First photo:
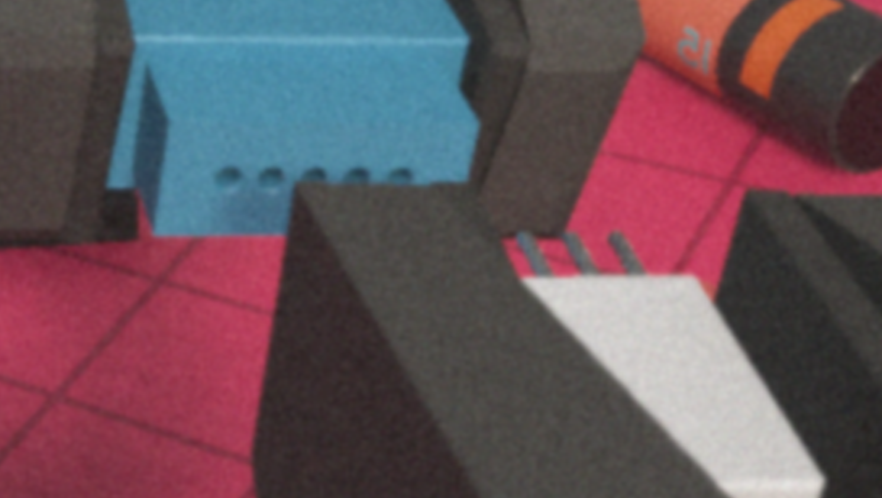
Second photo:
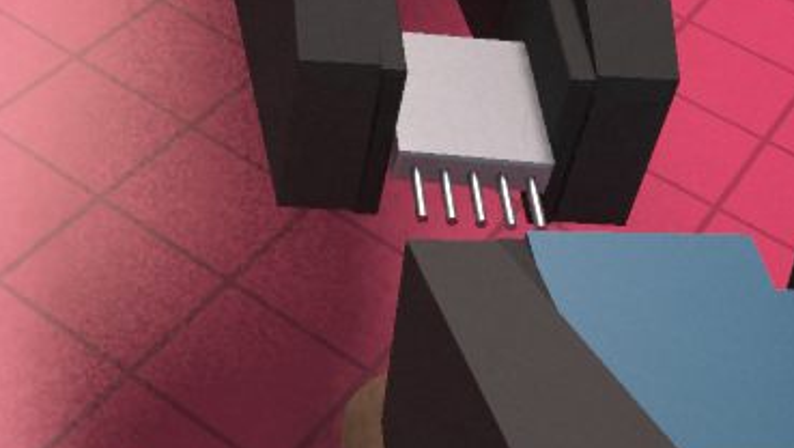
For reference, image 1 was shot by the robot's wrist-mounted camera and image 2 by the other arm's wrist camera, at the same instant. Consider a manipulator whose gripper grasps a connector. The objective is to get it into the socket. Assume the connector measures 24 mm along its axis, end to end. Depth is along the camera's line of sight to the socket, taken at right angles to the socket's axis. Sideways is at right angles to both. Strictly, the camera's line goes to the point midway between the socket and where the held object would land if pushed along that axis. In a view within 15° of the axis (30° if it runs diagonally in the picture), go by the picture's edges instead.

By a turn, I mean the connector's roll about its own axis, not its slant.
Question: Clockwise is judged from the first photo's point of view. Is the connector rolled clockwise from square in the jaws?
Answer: no

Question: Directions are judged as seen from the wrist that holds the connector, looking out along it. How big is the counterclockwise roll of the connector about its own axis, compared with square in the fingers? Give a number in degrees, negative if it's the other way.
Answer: 2.5

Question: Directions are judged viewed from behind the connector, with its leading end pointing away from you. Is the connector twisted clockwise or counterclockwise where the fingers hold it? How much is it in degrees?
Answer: counterclockwise, 2.5°
